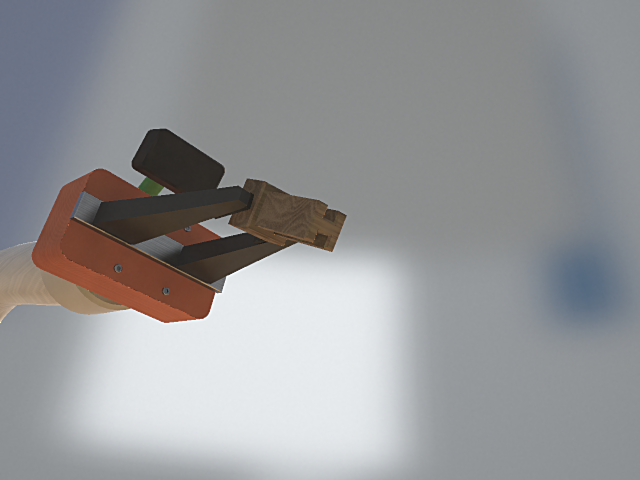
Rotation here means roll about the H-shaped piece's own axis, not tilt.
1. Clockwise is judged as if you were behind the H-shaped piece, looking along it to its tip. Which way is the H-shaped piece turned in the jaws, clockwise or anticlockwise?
clockwise
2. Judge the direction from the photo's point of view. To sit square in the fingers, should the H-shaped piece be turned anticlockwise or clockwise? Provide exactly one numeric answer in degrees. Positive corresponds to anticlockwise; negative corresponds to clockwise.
-6.1
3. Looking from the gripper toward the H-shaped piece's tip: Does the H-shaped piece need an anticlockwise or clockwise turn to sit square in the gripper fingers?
anticlockwise
